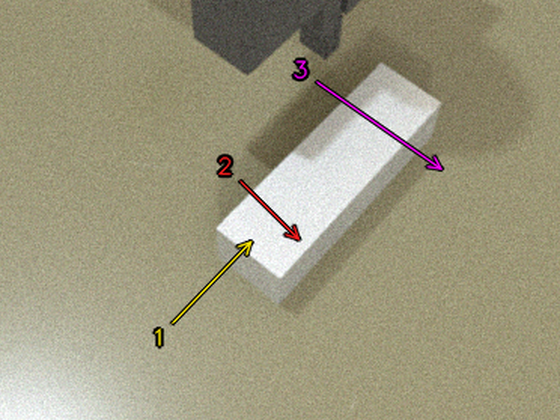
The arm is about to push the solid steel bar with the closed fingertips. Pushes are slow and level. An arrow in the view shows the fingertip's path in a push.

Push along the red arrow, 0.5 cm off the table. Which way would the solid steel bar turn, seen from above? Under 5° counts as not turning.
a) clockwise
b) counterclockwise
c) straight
b
